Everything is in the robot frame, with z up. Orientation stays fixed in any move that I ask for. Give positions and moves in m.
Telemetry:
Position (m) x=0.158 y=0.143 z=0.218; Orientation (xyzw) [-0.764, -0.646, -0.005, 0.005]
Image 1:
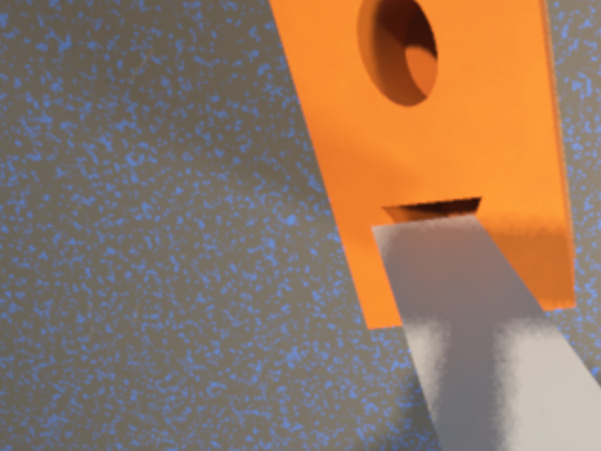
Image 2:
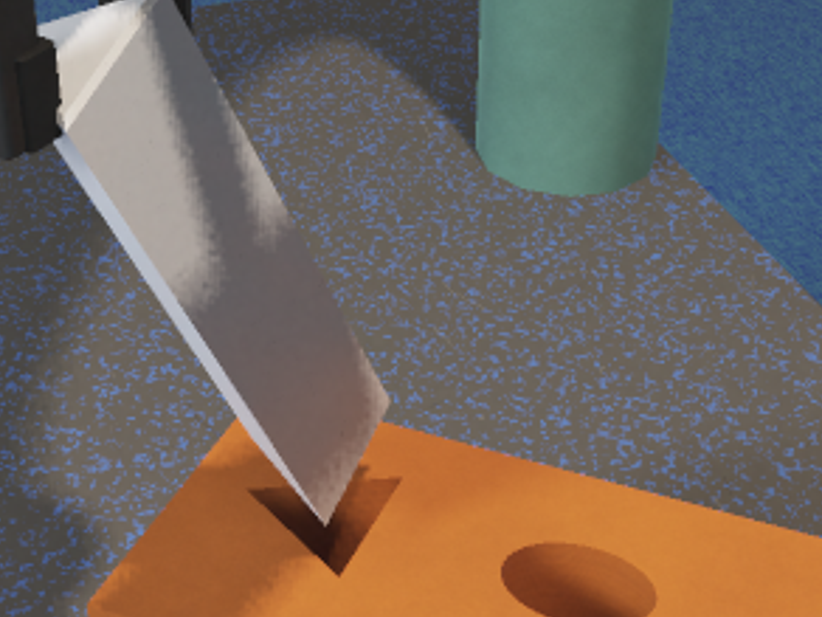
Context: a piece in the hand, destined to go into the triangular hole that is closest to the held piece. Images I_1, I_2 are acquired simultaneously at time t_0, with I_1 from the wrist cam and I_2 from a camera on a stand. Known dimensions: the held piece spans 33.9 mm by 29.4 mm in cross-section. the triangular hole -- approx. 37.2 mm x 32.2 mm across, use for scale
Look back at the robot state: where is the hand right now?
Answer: x=0.158 y=0.143 z=0.218

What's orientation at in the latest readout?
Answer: [-0.764, -0.646, -0.005, 0.005]

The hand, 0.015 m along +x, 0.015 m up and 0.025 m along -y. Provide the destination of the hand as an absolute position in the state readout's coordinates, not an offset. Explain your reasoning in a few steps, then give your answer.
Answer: Now at x=0.158 y=0.143 z=0.218
Move by x=0.015 y=-0.025 z=0.015
x: 0.158 + 0.015 = 0.173
y: 0.143 - 0.025 = 0.118
z: 0.218 + 0.015 = 0.233
So: x=0.173 y=0.118 z=0.233
